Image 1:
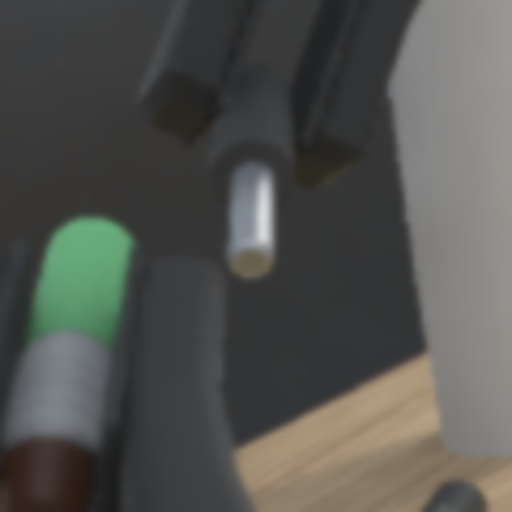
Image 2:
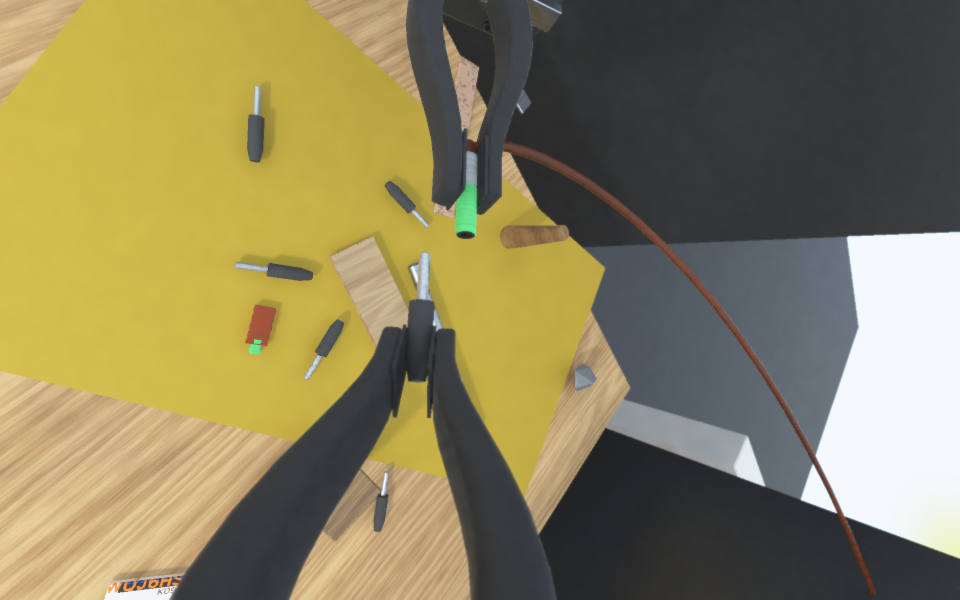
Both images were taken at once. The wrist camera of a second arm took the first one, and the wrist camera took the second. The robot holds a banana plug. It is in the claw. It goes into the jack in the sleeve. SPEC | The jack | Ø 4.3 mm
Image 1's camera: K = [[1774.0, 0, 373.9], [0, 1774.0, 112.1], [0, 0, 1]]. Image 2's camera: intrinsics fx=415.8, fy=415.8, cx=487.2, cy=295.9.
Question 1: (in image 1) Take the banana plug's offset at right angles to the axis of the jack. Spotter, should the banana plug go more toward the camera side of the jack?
Yes

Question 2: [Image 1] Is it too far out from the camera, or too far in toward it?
Too far out from the camera, 3.1 mm.
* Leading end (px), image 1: [250, 261]
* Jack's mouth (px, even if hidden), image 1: [92, 256]
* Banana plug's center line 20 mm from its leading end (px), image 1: [253, 170]
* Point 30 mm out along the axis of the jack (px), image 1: [120, 120]
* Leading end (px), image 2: [425, 253]
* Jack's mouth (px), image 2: [465, 235]
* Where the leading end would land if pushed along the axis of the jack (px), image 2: [426, 231]
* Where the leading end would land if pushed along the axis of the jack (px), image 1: [249, 304]
